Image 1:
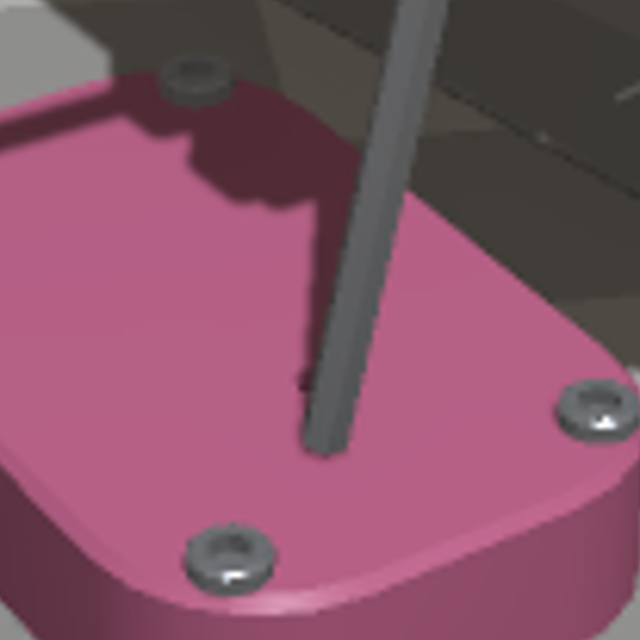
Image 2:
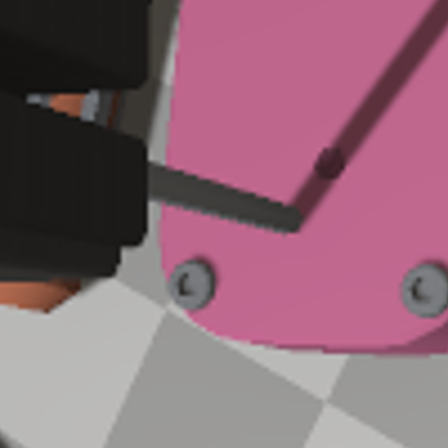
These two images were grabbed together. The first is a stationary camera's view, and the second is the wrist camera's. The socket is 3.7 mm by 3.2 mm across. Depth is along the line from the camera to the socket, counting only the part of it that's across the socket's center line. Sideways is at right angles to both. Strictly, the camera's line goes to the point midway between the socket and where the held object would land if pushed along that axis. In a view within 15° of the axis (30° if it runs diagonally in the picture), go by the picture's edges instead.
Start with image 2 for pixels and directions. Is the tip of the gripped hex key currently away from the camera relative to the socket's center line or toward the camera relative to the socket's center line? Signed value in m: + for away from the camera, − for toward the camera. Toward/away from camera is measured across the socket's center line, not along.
0.002
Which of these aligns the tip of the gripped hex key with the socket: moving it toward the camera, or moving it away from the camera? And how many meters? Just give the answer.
toward, 0.002 m
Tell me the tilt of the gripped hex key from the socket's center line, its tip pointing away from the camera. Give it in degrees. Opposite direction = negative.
11
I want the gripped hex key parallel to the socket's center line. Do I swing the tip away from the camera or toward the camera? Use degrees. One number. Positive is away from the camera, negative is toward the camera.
-11
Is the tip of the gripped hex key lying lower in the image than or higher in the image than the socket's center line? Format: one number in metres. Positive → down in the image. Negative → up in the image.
0.007
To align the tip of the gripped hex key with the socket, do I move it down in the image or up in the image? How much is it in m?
up, 0.007 m
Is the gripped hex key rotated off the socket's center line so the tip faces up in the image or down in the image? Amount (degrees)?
up, 1°
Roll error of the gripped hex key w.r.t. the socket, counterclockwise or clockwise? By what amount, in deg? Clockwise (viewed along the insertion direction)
Can't tell exactly from this view: somewhere between 5° clockwise and 29° counterclockwise. A closer look or another angle would help.
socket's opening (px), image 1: (323, 380)
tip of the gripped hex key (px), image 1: (323, 442)
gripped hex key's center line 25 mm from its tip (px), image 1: (404, 77)
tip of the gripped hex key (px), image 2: (290, 220)
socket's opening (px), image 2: (330, 164)
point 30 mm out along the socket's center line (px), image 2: (170, 94)
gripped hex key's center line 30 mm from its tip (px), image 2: (176, 188)
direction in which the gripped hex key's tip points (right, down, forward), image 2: [0.24, 0.00, 0.97]
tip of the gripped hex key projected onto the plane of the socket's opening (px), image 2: (292, 221)
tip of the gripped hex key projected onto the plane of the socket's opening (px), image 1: (323, 447)
